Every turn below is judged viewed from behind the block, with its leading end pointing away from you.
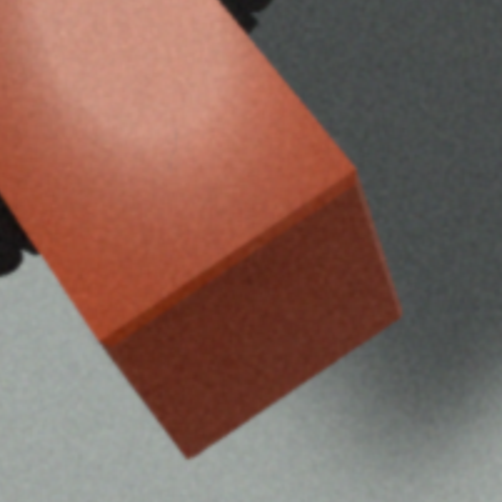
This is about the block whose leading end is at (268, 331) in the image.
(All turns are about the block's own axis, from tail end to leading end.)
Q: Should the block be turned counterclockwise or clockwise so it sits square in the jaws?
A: Clockwise
